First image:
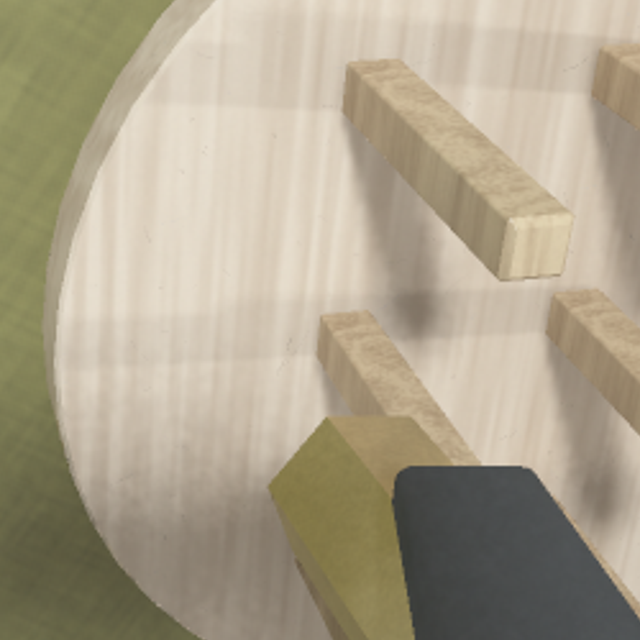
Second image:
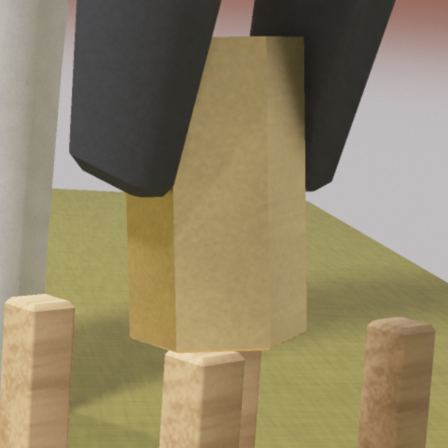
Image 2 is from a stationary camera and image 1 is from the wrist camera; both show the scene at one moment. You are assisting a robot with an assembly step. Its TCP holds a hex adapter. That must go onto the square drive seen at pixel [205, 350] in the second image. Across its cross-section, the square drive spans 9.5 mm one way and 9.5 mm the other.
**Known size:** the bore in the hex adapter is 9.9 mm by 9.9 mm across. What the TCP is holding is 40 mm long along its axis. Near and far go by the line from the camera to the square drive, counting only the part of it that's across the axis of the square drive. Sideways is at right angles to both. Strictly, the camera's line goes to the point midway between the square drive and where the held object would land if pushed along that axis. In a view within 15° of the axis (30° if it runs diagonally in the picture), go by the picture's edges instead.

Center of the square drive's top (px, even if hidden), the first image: [486, 543]
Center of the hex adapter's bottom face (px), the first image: [350, 483]
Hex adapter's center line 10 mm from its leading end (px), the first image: [384, 529]
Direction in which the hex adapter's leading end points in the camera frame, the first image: [-0.25, -0.39, 0.89]
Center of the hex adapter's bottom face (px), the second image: [219, 335]
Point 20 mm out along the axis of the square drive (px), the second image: [213, 227]
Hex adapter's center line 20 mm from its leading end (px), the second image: [216, 187]
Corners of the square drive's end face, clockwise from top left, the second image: [170, 347], [207, 342], [240, 352], [203, 358]
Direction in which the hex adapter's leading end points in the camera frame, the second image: [0.01, 0.99, 0.12]
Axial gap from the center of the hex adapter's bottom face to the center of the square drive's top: 10 mm
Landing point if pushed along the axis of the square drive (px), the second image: [214, 409]
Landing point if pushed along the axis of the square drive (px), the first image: [322, 436]
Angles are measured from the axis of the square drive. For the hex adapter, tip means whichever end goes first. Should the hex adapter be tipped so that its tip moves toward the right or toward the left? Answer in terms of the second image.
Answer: Its tip should move toward the left.
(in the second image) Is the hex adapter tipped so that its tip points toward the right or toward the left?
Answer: Its tip points toward the right.
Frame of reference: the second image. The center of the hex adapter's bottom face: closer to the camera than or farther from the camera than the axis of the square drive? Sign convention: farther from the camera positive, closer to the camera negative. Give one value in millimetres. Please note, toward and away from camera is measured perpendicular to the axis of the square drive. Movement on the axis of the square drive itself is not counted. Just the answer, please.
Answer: -35
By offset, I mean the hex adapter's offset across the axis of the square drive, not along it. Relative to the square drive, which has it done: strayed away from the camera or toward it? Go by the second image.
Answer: toward
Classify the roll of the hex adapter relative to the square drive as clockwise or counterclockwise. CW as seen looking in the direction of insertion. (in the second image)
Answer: Counterclockwise
